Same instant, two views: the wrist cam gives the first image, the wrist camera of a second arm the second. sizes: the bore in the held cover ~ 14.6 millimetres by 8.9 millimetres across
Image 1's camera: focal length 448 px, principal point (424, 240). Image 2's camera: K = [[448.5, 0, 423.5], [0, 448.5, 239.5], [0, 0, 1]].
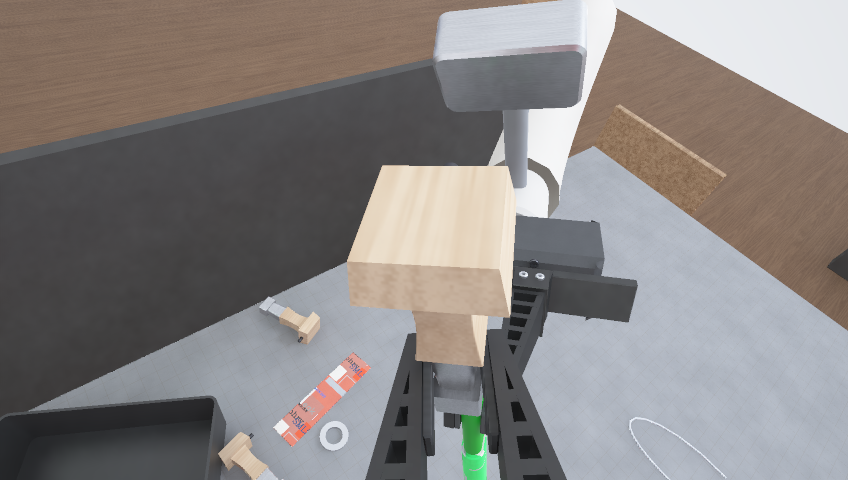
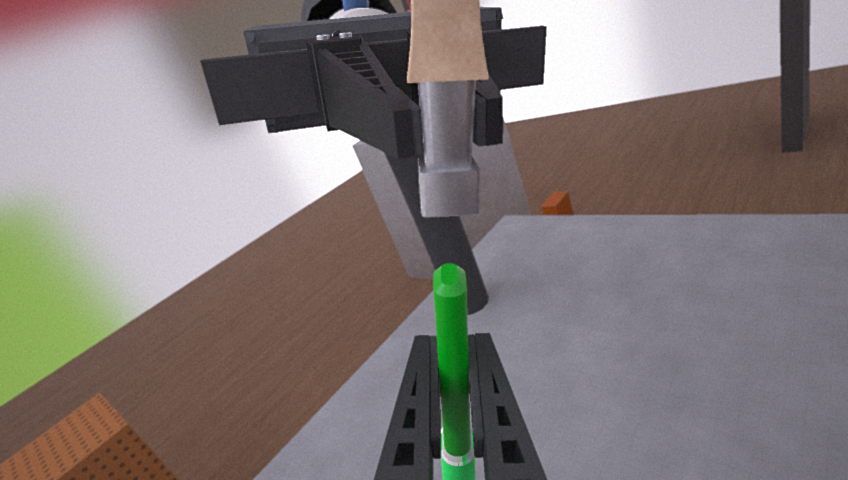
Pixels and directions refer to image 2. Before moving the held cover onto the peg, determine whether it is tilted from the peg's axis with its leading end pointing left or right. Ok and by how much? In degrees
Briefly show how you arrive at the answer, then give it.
Leading end at (447, 203)
30 mm back along its center line: (444, 74)
If it were straight, that would be at (441, 76)
The difference has a component of 3.2 px right
At about 4.56 px/mm, that's 3.2 / 4.56 = 0.7 mm
Its tail end leans asin(0.7 / 30) = 1° that way, so its leading end points left
So: Left, 1 deg
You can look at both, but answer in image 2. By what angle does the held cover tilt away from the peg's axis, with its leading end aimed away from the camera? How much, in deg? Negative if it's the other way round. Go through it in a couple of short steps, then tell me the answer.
If it were straight, the held cover would be seen about 67° from end-on
It's seen about 71° from end-on
Its tail end leans 71 - 67 = 4° away from the camera, so its leading end points towards the camera
So: -4
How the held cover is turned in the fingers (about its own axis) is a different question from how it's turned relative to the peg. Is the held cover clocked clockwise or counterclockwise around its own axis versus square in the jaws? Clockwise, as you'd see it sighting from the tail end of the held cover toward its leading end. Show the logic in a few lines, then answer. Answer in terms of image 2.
Across its leading end, its midline runs from (420, 204) to (474, 201)
Square in the fingers, that would run from (421, 206) to (473, 200)
So it's rolled about 11° clockwise
So: Clockwise
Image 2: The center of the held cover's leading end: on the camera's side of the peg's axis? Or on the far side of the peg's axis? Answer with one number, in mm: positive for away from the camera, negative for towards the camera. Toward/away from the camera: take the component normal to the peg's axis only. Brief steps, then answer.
Image 2: leading end at (447, 203), peg at (449, 273)
Image 1: leading end at (461, 383), peg at (471, 368)
Let g be the gap along the axis, d the offset away from image 2's camera, and s the offset to the right in image 2
s ≈ 0.4 mm
In image 2 it looks 17.5 mm out along the axis: 0.85 g + 0.53 d = 17.5
In image 1 it looks -4.1 mm out along the axis: 0.51 g - 0.84 d + 0.18 s = -4.1
Solving: g = 12.7 mm, d = 12.7 mm
So: 12.7
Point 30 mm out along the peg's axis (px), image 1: (468, 315)
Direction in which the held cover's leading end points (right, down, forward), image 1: [0.13, 0.67, 0.73]
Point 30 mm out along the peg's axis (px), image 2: (443, 150)
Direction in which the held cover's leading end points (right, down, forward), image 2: [0.04, 0.92, 0.40]
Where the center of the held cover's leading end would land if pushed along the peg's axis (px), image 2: (449, 247)
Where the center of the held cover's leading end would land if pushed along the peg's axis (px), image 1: (463, 403)
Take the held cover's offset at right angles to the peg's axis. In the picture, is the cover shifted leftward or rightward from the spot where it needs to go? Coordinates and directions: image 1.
It's shifted leftward.
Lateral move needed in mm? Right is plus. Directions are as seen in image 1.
3.3 mm
